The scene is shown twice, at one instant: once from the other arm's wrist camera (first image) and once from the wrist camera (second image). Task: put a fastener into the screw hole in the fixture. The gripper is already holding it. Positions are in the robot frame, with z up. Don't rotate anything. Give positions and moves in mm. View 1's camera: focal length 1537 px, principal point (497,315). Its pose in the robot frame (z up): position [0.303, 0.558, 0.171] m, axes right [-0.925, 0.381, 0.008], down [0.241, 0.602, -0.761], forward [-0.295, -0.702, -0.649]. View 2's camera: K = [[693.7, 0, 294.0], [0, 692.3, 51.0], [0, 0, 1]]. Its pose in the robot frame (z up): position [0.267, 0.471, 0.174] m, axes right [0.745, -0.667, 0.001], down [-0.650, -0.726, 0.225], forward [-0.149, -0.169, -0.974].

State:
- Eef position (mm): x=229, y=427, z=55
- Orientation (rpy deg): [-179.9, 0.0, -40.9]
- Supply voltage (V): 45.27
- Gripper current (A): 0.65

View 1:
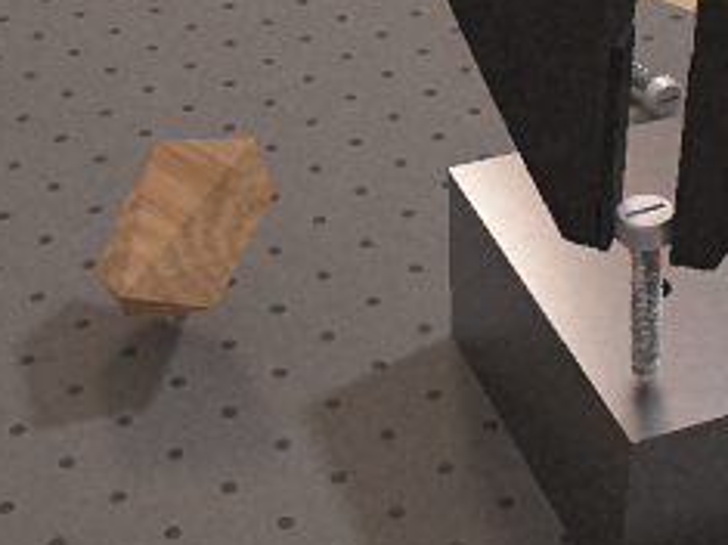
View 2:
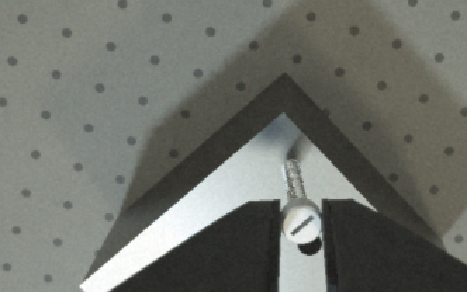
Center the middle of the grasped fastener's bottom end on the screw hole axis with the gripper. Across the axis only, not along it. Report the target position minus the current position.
x=-10, y=-17, z=0
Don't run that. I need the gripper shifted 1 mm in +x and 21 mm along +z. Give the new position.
x=230, y=427, z=76
